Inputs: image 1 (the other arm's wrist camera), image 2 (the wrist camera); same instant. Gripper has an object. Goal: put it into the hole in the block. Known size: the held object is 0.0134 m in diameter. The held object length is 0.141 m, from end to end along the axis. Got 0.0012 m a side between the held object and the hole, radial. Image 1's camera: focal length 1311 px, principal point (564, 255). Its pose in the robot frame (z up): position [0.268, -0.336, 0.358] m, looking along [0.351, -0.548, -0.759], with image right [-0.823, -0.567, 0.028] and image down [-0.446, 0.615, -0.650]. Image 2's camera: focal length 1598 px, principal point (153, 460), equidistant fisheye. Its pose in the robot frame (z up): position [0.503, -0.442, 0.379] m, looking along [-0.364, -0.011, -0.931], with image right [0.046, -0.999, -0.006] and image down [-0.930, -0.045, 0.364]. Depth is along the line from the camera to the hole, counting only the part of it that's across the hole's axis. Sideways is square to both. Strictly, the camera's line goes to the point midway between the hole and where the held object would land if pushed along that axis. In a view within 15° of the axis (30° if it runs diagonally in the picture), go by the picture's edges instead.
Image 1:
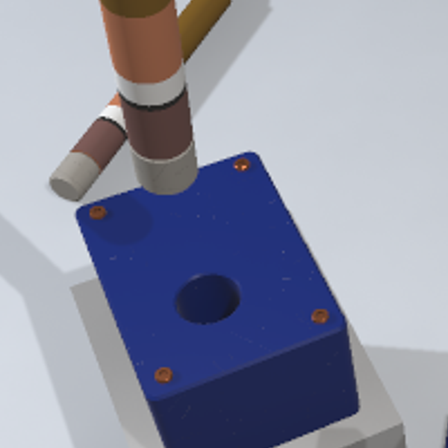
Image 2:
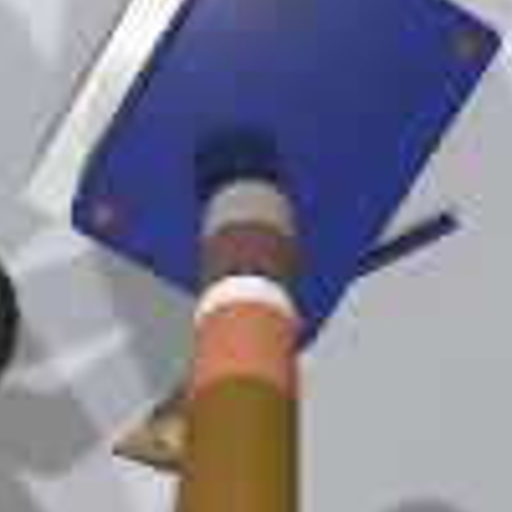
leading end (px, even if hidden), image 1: (167, 172)
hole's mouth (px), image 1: (208, 297)
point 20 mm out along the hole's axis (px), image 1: (193, 244)
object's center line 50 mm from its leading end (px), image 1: (141, 22)
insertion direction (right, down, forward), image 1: [-0.03, 0.65, 0.76]
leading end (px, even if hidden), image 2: (249, 219)
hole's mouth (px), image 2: (239, 172)
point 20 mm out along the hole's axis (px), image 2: (244, 195)
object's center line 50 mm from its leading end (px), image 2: (243, 386)
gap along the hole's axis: 43.9 mm
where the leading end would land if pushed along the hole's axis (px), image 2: (236, 164)
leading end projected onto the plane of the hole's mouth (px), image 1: (203, 296)
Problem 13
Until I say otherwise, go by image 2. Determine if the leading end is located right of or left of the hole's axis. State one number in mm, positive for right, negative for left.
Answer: -0.4
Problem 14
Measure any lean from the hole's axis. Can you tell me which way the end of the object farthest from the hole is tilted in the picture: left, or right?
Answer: Left
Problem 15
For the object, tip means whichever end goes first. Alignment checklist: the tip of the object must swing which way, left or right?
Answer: left
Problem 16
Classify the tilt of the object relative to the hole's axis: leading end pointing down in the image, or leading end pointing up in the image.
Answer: up
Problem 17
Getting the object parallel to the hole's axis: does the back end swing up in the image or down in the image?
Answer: up
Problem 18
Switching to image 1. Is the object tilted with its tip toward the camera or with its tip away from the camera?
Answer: It's tilted 11.1° with its tip away from the camera.
